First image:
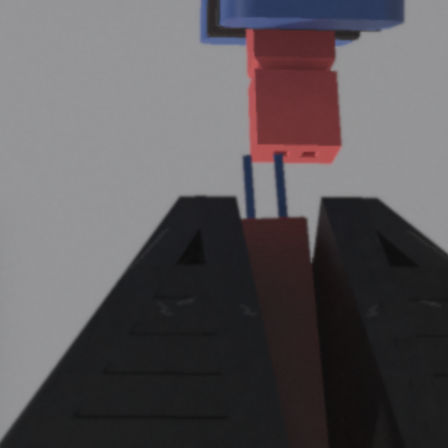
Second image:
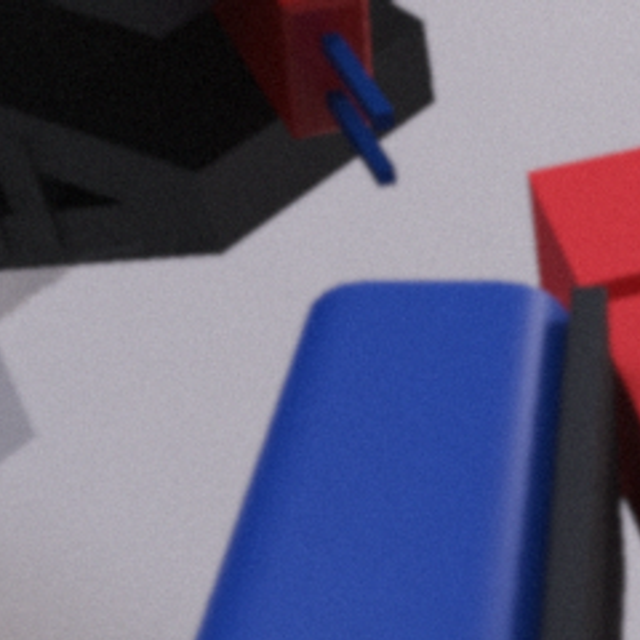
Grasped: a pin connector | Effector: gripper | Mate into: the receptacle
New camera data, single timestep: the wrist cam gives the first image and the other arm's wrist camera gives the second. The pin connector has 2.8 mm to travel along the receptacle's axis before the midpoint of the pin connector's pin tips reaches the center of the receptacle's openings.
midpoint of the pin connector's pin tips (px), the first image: (262, 156)
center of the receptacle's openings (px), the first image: (295, 154)
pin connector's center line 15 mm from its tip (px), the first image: (275, 333)
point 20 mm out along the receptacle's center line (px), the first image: (306, 385)
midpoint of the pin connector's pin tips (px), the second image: (386, 150)
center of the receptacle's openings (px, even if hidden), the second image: (592, 233)
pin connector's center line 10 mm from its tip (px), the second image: (300, 23)
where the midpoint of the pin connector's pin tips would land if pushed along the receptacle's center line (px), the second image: (402, 192)
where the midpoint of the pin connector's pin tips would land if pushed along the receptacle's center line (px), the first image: (261, 124)

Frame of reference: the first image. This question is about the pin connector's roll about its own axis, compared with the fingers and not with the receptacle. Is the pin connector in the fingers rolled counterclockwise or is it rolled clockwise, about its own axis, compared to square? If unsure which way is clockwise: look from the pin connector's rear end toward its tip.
counterclockwise

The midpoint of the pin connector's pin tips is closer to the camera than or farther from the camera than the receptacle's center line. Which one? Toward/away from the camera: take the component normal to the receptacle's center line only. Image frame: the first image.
closer

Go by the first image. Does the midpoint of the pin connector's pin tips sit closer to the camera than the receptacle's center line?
yes

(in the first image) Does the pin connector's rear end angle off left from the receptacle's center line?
no

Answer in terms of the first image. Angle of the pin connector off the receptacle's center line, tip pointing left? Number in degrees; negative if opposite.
2

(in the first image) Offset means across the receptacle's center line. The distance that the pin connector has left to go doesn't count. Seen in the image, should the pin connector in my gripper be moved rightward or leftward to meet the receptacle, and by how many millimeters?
Rightward, 3 mm

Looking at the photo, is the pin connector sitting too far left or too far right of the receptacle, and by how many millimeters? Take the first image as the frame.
Too far left, 3 mm

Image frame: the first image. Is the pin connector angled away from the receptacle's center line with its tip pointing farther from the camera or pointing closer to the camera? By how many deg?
farther, 8°

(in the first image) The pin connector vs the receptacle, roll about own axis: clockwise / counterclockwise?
counterclockwise

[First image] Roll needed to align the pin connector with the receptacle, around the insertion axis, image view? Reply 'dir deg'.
cw 6
